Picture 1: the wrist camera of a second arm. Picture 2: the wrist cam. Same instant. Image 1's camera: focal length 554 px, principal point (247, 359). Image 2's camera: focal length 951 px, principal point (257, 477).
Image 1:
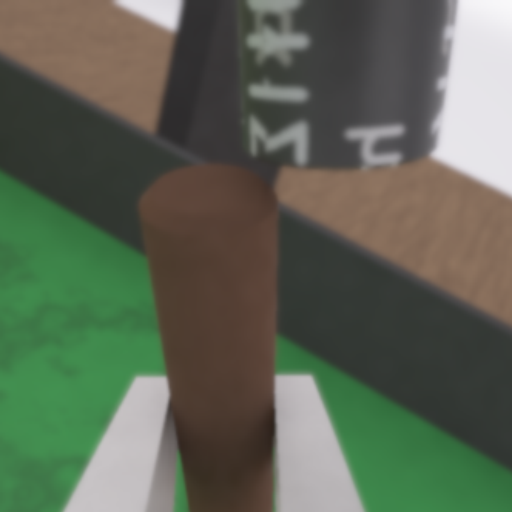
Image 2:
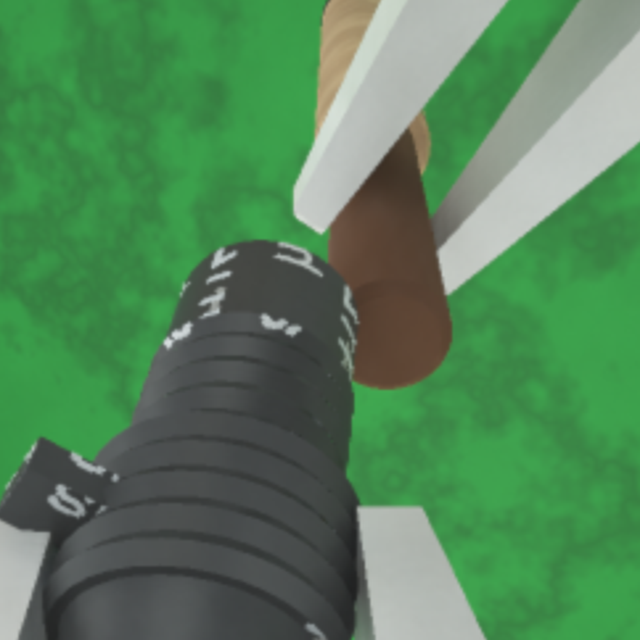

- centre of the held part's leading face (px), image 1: (338, 146)
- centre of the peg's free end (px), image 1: (207, 187)
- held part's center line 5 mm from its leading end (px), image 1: (341, 80)
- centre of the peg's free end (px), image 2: (389, 342)
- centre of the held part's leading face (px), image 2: (268, 317)
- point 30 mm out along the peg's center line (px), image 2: (409, 556)
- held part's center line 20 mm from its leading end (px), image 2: (232, 473)
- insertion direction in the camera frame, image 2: [0.07, -0.59, 0.80]
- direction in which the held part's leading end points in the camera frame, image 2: [0.14, -0.71, 0.69]
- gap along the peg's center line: 1.8 mm
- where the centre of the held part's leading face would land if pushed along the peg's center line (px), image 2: (269, 308)
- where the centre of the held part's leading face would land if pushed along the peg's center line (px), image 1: (336, 167)

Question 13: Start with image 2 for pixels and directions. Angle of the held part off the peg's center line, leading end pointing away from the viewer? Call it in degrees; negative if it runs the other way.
-9

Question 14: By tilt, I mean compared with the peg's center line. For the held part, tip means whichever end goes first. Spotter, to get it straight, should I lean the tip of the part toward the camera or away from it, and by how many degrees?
Away from the camera, 9°

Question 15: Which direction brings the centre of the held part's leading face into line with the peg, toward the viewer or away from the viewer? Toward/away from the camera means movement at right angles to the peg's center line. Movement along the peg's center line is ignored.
away

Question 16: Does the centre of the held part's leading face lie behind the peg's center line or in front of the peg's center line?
in front

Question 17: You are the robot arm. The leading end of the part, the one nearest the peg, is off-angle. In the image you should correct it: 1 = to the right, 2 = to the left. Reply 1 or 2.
2

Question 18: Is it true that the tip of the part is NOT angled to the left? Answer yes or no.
yes
